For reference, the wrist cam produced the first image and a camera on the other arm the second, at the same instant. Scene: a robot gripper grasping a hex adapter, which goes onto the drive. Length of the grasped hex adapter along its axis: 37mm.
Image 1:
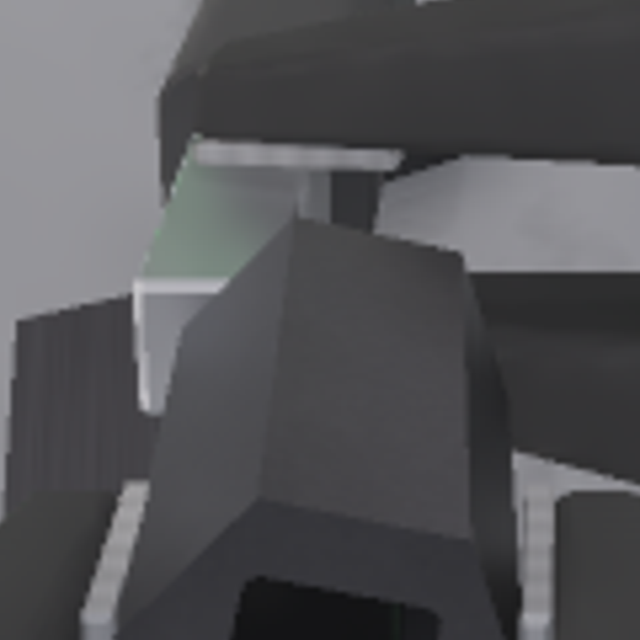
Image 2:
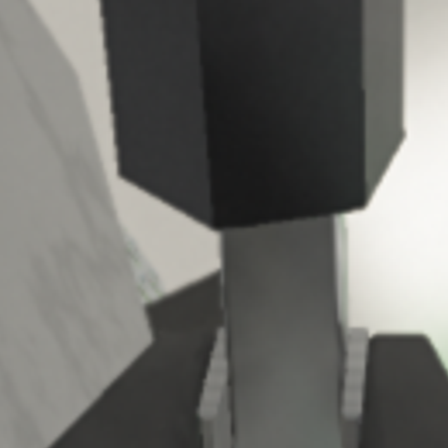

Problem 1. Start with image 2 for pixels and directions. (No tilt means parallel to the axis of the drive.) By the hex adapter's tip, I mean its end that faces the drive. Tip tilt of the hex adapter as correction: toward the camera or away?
As correction, the tip should be tilted 3° toward the camera.
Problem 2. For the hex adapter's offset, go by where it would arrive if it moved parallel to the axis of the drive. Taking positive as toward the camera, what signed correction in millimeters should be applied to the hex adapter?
-8.6 mm
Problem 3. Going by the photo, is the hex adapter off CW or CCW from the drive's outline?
It's off 14° CW.
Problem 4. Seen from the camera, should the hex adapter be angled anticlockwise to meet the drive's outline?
Yes
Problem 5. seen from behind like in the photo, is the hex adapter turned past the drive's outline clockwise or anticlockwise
clockwise
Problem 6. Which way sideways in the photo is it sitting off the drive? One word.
left
